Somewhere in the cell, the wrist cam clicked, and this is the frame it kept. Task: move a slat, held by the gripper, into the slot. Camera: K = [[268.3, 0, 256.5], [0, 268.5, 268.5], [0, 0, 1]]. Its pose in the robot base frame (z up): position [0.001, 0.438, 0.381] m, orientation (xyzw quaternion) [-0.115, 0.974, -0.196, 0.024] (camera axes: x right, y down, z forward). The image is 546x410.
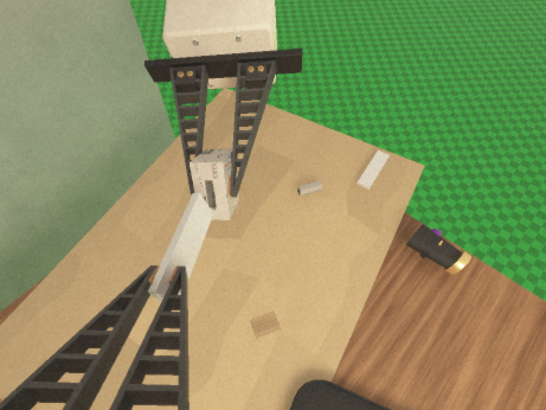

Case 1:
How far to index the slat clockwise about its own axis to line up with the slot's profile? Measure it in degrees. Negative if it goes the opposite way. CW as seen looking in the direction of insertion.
13
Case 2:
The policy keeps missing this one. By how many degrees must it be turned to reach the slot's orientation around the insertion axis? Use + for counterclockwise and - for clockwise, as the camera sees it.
-13°
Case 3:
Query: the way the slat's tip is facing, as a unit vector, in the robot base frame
[0.05, -0.98, -0.17]
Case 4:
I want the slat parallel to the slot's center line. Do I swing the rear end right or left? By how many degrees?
4 deg right
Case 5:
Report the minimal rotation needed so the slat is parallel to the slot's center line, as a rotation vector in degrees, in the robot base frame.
[22, 1, 2]
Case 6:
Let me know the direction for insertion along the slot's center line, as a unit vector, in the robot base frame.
[0.08, -0.85, -0.53]
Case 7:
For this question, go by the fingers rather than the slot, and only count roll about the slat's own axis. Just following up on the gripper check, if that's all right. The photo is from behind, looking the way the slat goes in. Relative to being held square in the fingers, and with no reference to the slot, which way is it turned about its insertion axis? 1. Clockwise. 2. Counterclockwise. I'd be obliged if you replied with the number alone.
2
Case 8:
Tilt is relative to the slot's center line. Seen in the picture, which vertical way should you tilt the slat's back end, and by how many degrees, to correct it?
Up, 22°
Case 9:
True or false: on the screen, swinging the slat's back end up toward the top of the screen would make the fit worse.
False
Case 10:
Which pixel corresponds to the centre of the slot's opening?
(210, 195)
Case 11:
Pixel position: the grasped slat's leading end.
(203, 203)
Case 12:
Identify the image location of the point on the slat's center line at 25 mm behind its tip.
(192, 230)
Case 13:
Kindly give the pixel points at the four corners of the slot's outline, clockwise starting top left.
(204, 180), (212, 180), (216, 208), (208, 208)
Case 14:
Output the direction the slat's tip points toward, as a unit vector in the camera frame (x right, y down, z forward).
[0.18, -0.83, 0.53]
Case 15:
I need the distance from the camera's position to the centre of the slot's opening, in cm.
21.4 cm
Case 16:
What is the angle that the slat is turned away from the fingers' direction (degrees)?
24
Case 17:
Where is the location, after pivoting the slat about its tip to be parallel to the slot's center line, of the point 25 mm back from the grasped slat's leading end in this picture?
(192, 218)
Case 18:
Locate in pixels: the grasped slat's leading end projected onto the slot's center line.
(203, 203)
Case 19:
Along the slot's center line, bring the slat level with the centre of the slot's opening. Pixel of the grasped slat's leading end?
(210, 195)
